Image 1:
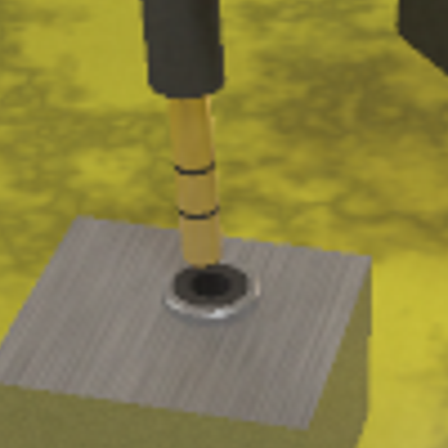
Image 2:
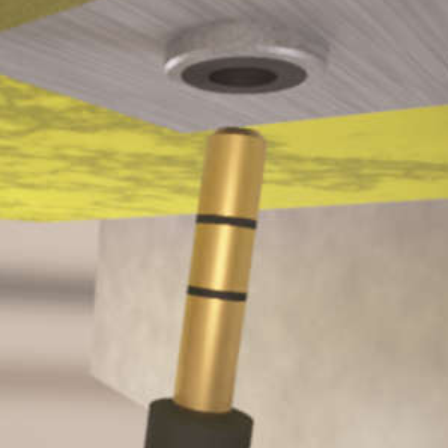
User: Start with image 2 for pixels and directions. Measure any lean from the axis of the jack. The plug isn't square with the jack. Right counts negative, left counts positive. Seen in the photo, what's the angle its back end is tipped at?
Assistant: 3°
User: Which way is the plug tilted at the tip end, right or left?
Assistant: Right
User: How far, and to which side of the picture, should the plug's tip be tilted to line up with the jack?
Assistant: 3° to the left
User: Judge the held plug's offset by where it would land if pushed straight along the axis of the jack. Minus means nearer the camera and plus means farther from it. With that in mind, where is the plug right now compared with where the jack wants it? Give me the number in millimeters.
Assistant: +1 mm
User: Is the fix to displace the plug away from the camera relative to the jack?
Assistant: No
